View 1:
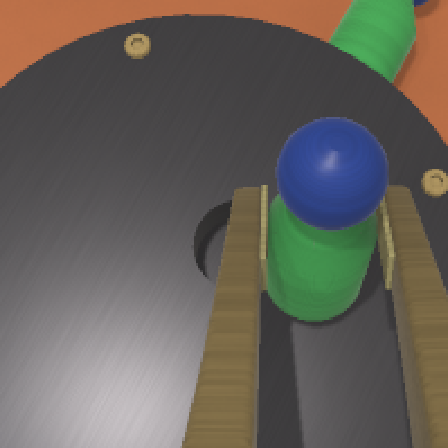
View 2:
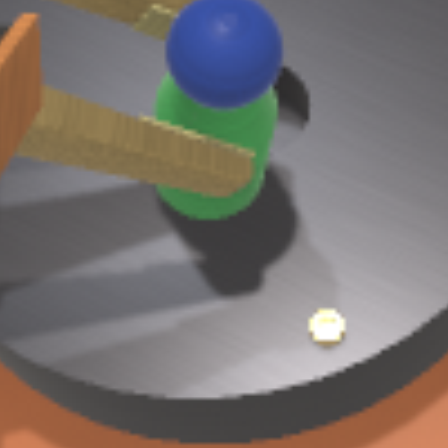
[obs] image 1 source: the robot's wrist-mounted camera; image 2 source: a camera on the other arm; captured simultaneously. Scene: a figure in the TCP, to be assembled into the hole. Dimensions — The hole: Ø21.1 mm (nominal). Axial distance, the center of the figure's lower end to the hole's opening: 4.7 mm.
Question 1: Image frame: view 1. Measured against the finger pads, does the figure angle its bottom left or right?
Left
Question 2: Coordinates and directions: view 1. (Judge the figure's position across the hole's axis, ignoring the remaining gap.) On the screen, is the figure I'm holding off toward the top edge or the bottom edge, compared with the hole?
bottom
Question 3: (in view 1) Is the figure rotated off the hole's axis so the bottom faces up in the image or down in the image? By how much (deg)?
10° down
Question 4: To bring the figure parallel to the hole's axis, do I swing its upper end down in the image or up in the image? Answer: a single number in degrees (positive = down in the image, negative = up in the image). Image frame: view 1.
10
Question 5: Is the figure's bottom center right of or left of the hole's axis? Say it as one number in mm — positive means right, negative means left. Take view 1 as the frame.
15
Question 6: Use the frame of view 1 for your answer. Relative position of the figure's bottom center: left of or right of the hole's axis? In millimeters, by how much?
15 mm right
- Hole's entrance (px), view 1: (241, 245)
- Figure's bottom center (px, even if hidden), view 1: (312, 275)
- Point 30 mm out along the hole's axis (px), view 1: (241, 202)
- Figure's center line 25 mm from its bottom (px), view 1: (323, 223)
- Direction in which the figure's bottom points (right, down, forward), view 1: [0.00, 0.55, 0.84]
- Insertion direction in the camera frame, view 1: [-0.01, 0.40, 0.92]
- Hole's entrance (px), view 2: (256, 107)
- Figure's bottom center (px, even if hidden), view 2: (208, 168)
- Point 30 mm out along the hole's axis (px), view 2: (242, 27)
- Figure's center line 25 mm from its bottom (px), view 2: (216, 105)
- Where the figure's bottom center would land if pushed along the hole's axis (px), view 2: (210, 179)
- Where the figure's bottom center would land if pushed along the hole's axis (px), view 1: (311, 280)
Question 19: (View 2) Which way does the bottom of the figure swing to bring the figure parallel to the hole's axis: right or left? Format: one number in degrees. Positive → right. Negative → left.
9
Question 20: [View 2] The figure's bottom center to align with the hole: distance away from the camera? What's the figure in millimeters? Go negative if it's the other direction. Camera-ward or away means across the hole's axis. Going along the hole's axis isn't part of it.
13
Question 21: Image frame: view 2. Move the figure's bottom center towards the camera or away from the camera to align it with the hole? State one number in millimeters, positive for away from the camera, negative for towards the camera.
13
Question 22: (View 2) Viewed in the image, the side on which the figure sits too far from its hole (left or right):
Left
